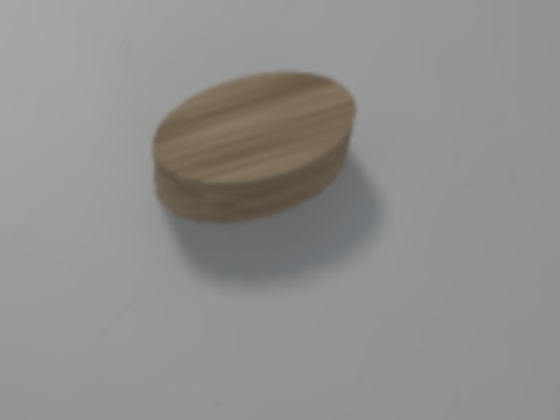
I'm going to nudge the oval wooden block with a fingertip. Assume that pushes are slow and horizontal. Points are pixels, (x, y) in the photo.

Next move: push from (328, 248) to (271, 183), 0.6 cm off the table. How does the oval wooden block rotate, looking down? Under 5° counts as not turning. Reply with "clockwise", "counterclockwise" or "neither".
neither
